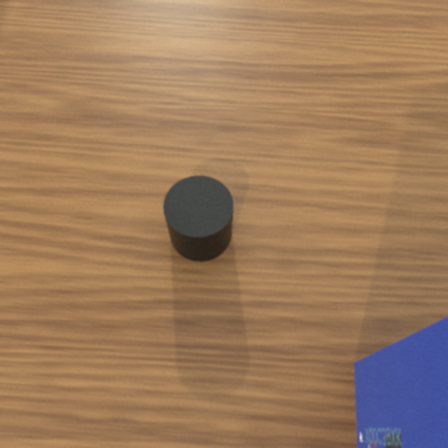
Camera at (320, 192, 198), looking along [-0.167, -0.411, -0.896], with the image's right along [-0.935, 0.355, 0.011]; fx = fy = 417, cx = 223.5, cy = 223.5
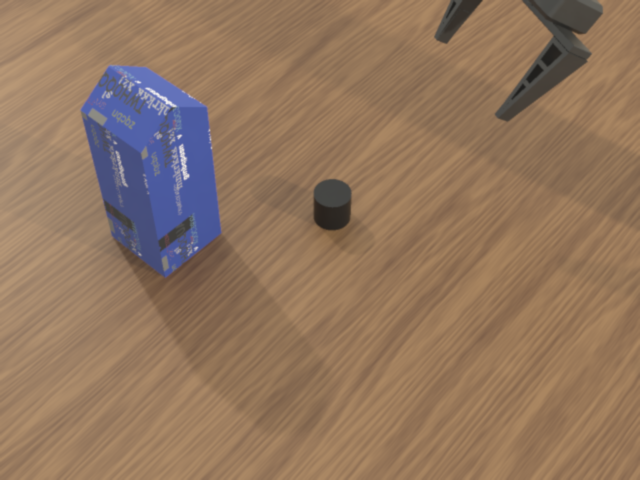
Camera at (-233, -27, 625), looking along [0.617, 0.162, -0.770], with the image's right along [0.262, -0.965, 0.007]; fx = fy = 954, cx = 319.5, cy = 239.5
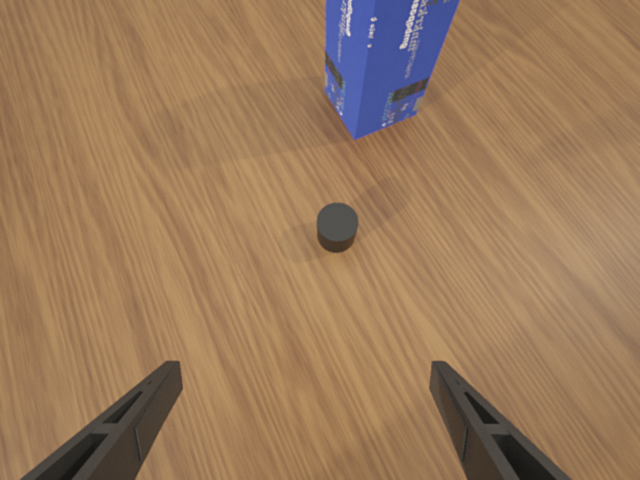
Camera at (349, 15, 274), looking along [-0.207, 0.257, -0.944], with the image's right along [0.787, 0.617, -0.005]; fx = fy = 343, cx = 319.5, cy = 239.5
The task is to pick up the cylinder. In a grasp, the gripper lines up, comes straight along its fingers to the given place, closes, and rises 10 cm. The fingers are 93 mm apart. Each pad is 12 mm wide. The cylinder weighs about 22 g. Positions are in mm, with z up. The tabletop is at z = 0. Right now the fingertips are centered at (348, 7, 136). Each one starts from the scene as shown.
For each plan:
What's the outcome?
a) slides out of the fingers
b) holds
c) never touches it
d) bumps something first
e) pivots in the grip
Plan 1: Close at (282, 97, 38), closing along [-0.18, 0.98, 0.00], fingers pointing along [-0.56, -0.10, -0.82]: c
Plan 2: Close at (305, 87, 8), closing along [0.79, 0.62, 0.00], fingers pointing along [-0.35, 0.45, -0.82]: a
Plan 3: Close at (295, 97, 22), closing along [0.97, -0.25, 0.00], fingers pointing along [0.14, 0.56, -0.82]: b
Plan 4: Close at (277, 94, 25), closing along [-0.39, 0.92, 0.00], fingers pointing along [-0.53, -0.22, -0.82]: a
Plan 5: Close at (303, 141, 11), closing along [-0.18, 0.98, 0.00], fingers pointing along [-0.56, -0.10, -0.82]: d
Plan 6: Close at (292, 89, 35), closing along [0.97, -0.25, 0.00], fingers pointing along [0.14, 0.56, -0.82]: c
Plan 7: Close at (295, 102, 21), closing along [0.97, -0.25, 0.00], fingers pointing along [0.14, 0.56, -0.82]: b
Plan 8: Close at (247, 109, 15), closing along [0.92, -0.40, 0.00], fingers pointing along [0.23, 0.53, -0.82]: d
